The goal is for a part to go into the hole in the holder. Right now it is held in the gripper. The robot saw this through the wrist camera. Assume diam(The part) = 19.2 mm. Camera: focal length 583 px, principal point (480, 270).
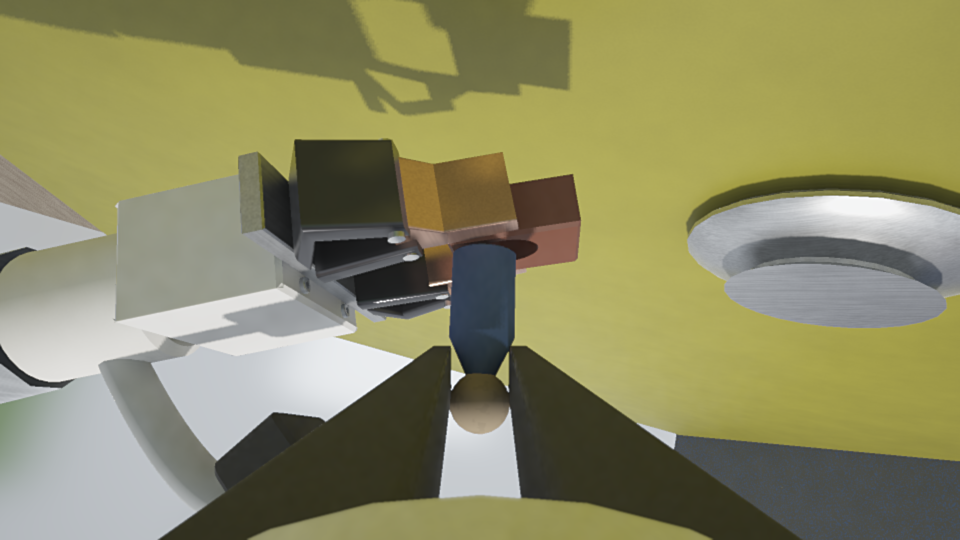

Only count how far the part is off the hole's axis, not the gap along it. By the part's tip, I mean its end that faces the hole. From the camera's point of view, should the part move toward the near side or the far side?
Toward the far side.
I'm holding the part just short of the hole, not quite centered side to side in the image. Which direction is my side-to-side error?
Leftward.
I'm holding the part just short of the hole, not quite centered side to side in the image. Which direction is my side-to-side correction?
Rightward.
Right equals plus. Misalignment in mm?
-6 mm
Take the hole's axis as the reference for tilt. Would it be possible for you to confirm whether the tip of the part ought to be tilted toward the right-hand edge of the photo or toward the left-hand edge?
It ought to be tilted toward the left-hand edge.
